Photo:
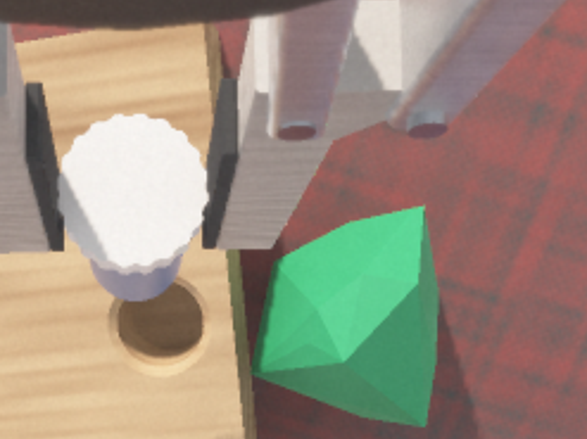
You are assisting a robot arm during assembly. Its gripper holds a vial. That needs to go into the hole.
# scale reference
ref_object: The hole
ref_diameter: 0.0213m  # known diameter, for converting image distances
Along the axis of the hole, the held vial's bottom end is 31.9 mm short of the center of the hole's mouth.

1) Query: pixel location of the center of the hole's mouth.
[159, 325]
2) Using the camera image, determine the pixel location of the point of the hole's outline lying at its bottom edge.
[158, 368]
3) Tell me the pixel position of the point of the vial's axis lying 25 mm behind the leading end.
[134, 228]
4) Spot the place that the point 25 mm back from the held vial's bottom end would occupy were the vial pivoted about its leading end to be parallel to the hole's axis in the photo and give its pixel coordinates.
[115, 271]
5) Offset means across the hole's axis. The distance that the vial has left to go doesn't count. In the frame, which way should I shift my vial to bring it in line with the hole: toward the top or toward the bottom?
bottom
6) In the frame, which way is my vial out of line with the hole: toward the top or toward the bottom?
top
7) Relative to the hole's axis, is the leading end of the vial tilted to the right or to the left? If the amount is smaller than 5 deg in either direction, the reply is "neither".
Left
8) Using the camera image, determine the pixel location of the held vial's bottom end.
[135, 255]
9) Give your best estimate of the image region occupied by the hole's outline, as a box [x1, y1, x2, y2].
[115, 280, 203, 368]
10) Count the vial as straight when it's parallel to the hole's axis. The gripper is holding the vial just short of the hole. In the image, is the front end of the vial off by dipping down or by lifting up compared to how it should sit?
down
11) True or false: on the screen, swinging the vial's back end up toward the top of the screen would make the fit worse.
True
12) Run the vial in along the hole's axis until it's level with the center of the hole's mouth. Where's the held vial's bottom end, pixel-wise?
[155, 239]
